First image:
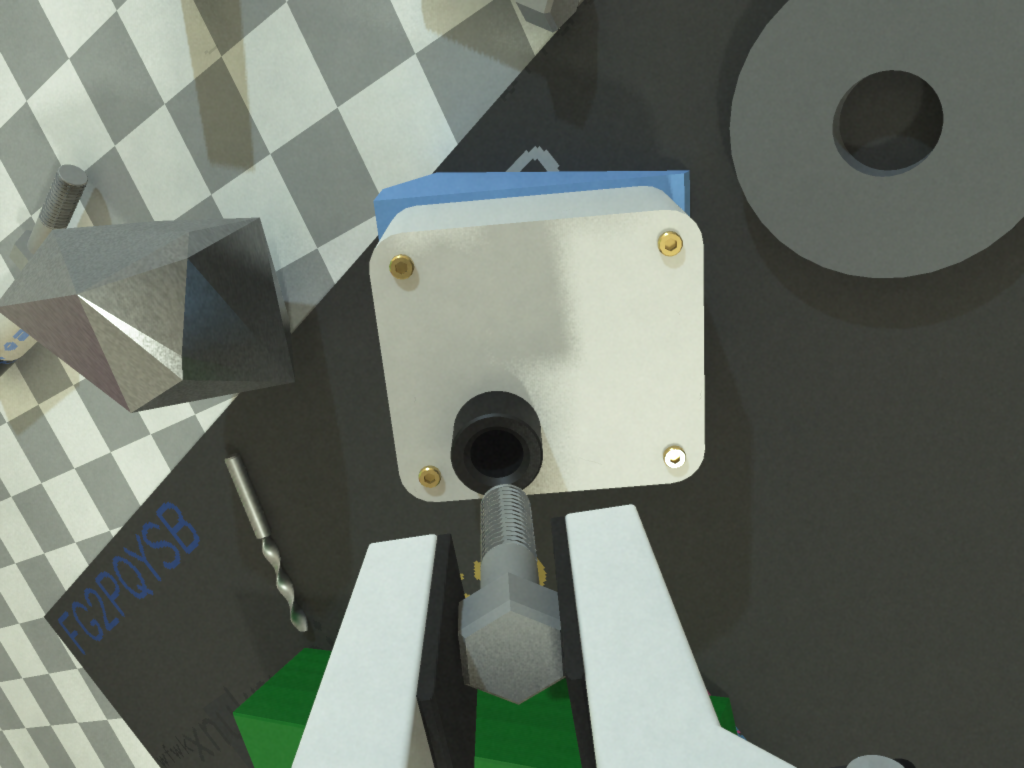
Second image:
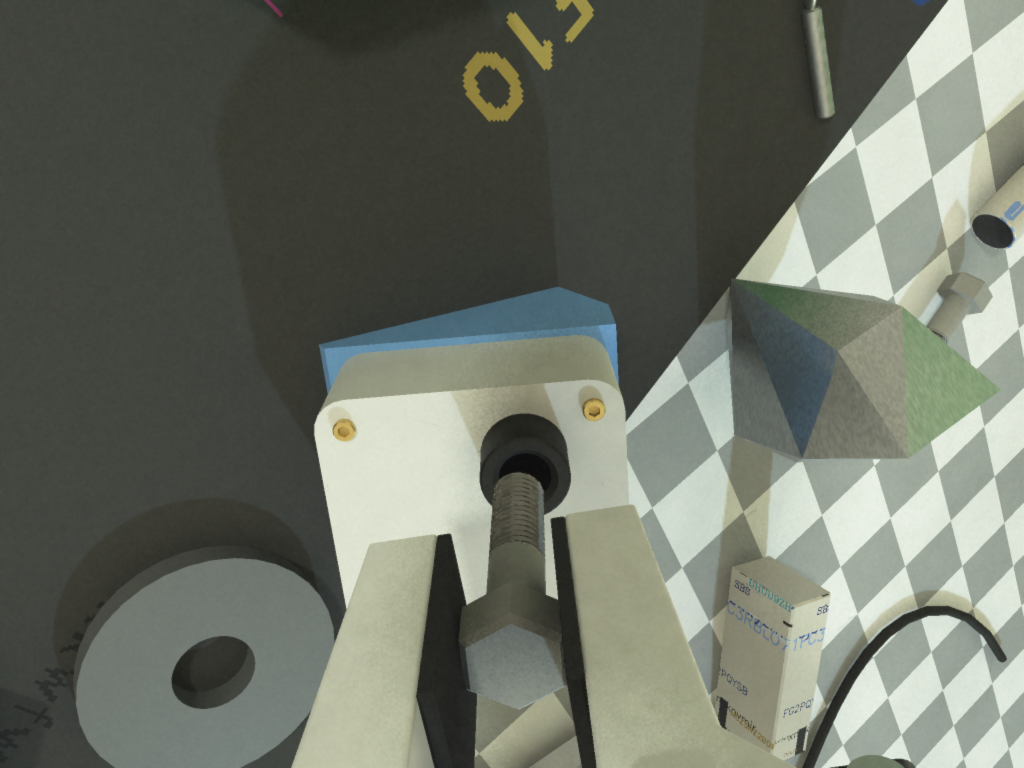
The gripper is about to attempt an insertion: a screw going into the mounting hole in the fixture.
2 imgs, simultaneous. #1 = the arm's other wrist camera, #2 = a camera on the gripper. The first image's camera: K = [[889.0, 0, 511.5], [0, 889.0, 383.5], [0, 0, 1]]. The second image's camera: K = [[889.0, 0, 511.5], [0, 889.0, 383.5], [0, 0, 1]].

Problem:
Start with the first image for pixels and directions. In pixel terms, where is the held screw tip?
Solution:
(505, 505)
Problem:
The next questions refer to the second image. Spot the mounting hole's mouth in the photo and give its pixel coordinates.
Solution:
(525, 479)
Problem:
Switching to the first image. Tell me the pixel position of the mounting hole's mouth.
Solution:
(496, 456)
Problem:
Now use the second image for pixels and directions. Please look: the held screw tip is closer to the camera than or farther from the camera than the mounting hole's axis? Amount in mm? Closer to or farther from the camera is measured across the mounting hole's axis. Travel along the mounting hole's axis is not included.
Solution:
Closer, 3.3 mm
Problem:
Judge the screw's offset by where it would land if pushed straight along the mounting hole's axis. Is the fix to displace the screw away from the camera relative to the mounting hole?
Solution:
Yes
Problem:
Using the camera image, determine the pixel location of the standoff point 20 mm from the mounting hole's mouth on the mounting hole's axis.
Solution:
(528, 543)
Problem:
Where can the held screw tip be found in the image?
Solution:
(518, 493)
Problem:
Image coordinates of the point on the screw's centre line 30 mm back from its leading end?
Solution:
(515, 619)
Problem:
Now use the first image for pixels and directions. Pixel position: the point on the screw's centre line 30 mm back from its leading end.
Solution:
(511, 615)
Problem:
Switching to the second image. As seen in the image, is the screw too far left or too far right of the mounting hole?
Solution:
Too far left
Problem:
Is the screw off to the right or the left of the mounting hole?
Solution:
It's off to the left.
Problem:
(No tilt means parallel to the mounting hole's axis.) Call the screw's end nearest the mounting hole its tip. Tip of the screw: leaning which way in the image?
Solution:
Right
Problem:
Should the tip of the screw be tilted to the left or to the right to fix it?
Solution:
The tip should be tilted to the left.
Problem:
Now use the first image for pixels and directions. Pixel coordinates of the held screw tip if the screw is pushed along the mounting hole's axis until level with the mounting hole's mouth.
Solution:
(505, 474)
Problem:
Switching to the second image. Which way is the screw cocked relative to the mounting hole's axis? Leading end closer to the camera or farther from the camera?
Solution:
Closer
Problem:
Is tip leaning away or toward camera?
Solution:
toward
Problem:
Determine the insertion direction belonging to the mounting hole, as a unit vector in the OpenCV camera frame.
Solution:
[-0.01, -0.37, 0.93]
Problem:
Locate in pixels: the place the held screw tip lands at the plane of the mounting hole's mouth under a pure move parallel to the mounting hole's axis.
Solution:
(517, 462)
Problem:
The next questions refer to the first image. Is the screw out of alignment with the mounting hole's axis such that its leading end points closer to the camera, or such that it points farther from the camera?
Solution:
Farther
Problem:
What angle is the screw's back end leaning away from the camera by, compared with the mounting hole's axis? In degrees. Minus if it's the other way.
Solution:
-3
